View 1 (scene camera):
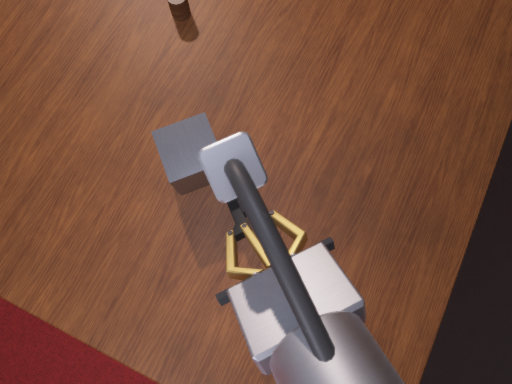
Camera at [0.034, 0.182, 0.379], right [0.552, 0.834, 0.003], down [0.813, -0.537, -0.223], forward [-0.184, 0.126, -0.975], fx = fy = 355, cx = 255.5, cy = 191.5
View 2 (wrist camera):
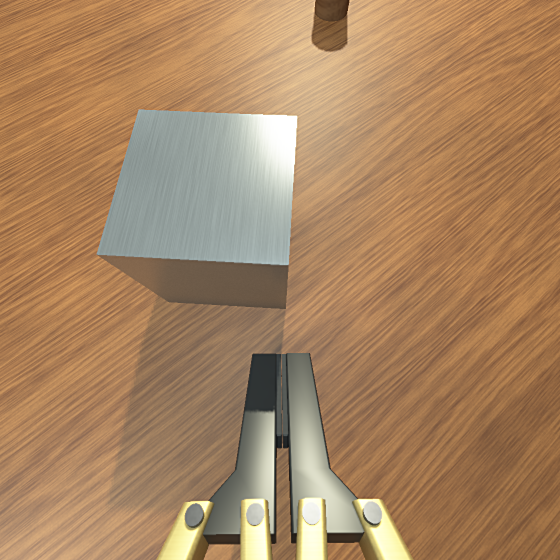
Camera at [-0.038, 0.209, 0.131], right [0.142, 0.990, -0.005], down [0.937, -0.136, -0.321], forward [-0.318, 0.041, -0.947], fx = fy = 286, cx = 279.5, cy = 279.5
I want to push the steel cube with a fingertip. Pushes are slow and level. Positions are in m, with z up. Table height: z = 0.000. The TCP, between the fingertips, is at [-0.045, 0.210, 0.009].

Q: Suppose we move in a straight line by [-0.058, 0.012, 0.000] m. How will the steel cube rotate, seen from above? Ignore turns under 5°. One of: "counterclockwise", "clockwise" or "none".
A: counterclockwise
